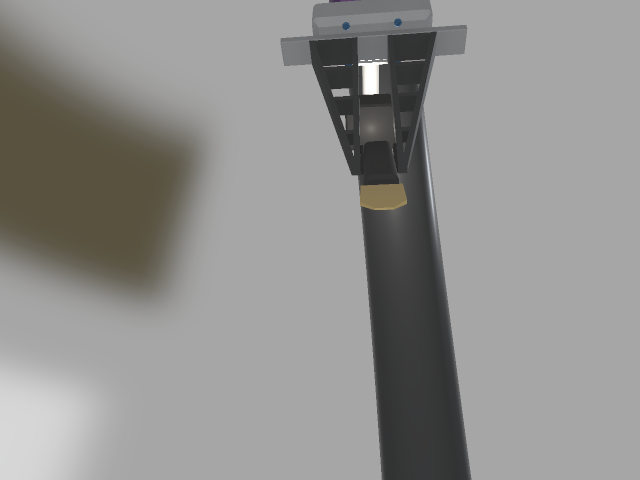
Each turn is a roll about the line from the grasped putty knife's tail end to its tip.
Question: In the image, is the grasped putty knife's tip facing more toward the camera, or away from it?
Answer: Toward
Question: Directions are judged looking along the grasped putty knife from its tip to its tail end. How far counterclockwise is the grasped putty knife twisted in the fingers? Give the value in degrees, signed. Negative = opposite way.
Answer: 0
